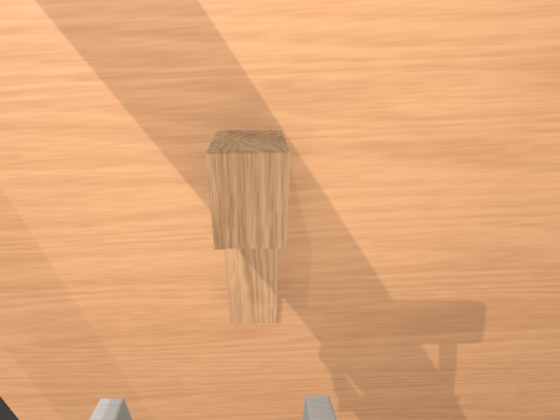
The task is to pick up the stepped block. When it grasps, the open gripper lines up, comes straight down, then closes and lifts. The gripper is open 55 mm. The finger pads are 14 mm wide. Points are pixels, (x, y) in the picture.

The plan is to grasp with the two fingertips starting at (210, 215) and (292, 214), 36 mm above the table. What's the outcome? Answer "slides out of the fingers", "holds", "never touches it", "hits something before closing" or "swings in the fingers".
holds
